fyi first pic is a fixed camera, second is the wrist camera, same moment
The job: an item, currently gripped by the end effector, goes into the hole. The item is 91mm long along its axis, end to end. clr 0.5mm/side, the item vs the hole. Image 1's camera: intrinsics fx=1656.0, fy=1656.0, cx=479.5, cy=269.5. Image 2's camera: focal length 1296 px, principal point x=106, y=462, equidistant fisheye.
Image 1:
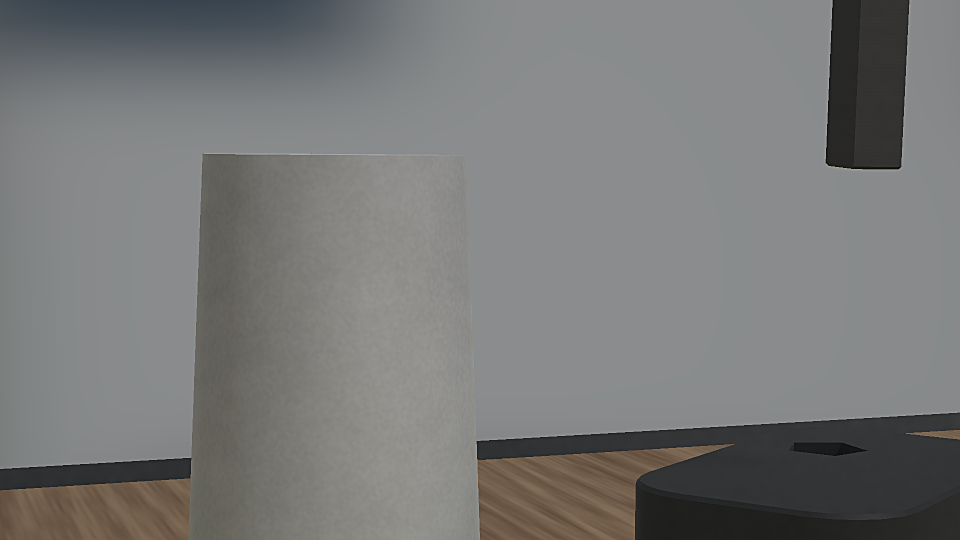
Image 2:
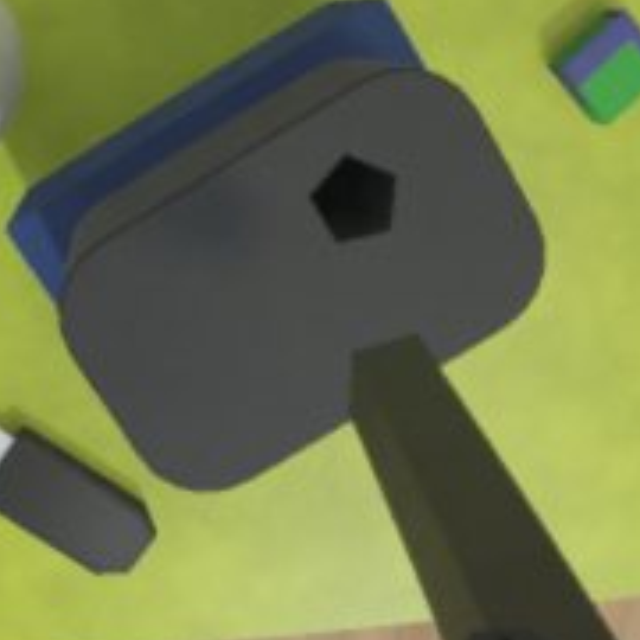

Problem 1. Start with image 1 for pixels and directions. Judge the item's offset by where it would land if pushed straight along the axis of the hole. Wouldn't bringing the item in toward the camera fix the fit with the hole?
No

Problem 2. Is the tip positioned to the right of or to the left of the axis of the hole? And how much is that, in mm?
Right, 5.3 mm

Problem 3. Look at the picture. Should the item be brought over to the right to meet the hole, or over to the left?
left
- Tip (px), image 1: x=866, y=167
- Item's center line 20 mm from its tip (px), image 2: x=434, y=454
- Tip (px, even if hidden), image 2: x=395, y=382

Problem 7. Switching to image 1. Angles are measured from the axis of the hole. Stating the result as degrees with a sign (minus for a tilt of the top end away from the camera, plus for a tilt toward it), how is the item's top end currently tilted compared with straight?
+3.3°
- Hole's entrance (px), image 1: x=825, y=448

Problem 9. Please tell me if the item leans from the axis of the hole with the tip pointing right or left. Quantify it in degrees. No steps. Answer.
Left, 1.2°
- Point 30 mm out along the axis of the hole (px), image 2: x=402, y=235
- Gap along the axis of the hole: 44.5 mm
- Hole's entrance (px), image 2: x=355, y=200
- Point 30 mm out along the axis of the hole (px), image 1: x=829, y=258
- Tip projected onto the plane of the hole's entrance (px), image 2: x=329, y=296
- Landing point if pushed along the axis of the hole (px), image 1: x=859, y=464
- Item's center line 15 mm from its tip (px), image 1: x=871, y=64
